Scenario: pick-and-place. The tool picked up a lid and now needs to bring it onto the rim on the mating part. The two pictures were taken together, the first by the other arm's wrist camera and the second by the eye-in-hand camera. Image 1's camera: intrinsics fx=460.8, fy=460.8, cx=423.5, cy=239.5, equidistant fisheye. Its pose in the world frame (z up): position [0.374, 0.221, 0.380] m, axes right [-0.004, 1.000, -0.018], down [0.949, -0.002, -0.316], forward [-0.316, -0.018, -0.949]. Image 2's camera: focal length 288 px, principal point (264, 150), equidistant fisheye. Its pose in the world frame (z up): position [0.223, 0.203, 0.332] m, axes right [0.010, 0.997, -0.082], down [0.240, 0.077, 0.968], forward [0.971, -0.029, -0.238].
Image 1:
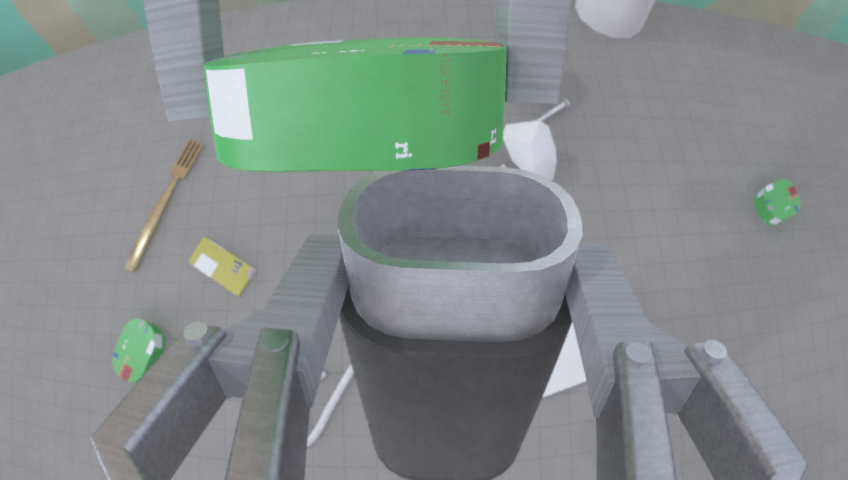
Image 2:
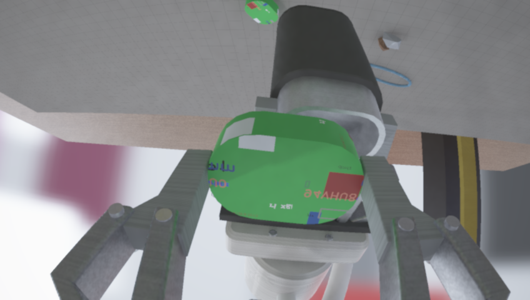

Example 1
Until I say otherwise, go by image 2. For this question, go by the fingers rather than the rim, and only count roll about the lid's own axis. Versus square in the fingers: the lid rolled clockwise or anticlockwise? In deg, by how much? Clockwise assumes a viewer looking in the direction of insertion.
clockwise, 5°
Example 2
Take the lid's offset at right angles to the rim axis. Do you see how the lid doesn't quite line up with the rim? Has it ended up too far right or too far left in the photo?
It's ended up too far left.
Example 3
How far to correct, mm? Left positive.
-18 mm
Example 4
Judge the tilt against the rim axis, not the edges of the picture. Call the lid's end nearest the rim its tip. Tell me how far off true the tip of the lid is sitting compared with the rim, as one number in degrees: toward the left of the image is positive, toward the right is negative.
2°
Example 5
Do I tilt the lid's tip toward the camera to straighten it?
Yes.
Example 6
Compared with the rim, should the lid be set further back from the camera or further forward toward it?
Further back
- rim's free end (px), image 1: (460, 210)
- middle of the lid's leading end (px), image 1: (357, 137)
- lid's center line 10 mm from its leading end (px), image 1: (354, 84)
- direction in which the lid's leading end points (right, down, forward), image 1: [0.01, 0.88, 0.48]
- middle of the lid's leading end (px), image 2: (286, 156)
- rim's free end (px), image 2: (330, 137)
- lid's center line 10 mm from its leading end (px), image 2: (285, 172)
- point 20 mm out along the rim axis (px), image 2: (334, 174)
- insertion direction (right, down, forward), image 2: [0.08, -0.74, 0.67]
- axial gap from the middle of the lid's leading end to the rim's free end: 15 mm
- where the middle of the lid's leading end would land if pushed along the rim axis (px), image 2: (287, 129)
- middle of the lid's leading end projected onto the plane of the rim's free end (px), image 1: (365, 201)
